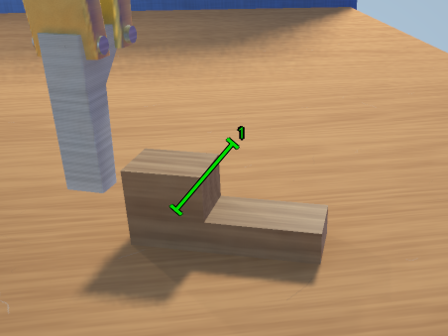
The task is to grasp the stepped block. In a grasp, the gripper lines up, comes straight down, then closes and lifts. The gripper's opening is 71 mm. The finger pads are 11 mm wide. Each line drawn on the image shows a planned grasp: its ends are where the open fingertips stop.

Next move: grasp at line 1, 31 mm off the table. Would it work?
Yes.
